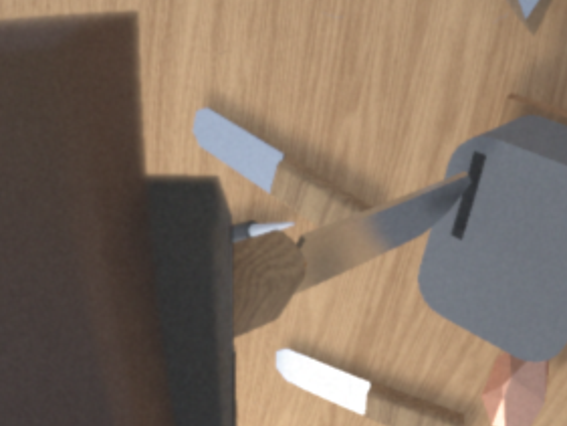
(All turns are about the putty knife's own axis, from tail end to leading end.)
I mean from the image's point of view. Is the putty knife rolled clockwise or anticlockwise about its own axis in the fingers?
clockwise

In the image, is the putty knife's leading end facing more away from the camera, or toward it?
away
